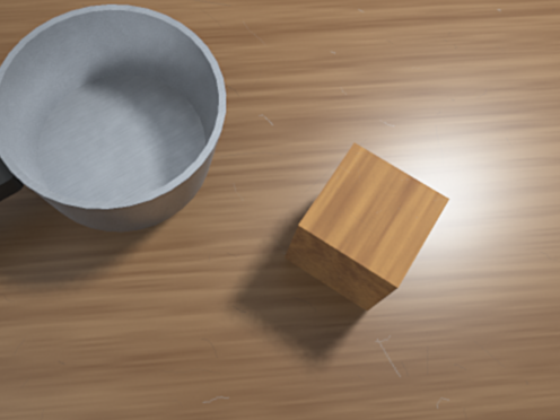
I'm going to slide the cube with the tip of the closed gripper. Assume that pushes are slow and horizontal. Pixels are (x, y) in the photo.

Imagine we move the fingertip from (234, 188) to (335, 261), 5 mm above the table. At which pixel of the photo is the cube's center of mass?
(361, 230)

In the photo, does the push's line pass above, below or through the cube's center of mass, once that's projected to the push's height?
Below it

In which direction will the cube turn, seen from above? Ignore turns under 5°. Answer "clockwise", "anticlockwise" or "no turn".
anticlockwise
